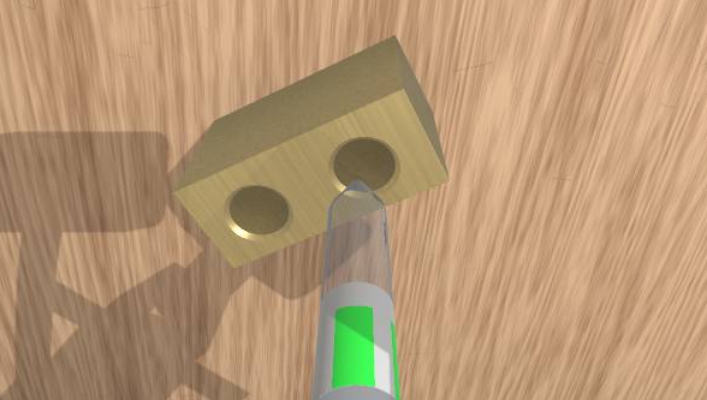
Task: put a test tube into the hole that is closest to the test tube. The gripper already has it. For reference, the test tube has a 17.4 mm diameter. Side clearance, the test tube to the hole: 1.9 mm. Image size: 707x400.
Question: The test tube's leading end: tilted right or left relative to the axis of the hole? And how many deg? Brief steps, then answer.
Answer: Leading end at [357, 185]
50 mm back along its center line: [356, 297]
If it were straight, that would be at [354, 298]
The difference has a component of 2.5 px right
At about 4.13 px/mm, that's 2.5 / 4.13 = 0.6 mm
Its back end leans asin(0.6 / 50) = 1° that way, so its leading end points left
Answer: Left, 1 deg

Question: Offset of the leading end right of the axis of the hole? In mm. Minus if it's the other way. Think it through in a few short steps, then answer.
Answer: Leading end at [357, 185], hole at [364, 168]
Gap along the axis ≈ 8.6 mm
Pushed straight in, it lands at [358, 171]
Its miss has a component of 6.2 px left
Scale that way ≈ 2.96 px/mm
Offset = 6.2 / 2.96 = 2.1 mm
Answer: -2.1

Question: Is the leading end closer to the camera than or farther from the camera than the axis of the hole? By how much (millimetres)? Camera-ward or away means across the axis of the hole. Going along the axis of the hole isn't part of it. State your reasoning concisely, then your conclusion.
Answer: Leading end at [357, 185], hole at [364, 168]
Gap along the axis ≈ 8.6 mm
Pushed straight in, it lands at [358, 171]
Its miss has a component of 3.3 px farther from the camera
Scale that way ≈ 2.53 px/mm
Offset = 3.3 / 2.53 = 1.3 mm
Answer: Farther, 1.3 mm

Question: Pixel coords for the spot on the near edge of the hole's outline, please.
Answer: [365, 141]

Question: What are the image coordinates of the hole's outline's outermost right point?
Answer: [395, 169]

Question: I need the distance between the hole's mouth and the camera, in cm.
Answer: 18.2 cm

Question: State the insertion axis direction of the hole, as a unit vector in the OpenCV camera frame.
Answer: [-0.02, -0.46, 0.89]
